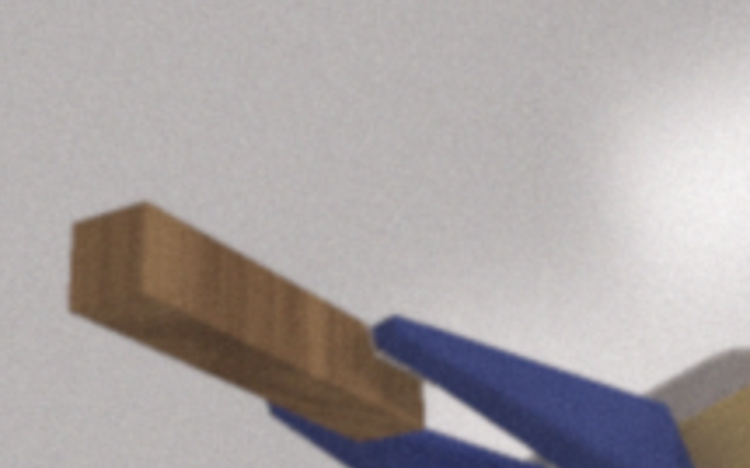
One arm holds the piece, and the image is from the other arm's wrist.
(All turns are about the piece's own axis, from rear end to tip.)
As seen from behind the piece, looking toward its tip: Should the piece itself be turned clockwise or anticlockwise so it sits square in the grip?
clockwise
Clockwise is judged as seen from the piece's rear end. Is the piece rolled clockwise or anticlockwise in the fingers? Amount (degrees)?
18.6° anticlockwise
